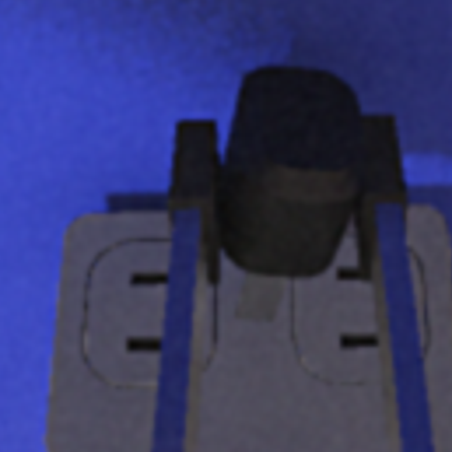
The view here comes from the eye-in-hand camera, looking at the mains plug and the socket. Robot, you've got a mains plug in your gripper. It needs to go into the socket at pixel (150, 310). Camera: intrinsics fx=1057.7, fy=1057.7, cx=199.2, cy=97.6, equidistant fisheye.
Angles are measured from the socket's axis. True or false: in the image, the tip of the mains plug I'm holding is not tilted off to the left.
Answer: False
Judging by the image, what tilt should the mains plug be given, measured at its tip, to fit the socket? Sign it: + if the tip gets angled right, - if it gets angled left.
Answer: 13°
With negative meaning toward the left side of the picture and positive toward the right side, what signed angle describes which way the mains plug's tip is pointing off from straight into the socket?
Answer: -13°
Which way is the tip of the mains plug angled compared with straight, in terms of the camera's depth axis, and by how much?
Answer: Toward the camera, 5°
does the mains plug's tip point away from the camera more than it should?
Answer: no
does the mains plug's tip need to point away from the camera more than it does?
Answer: yes
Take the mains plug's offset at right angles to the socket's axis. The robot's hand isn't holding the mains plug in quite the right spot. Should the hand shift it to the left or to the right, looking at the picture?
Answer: It should shift it to the left.
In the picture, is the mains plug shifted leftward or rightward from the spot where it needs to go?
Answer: It's shifted rightward.
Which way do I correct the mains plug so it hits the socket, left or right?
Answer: left
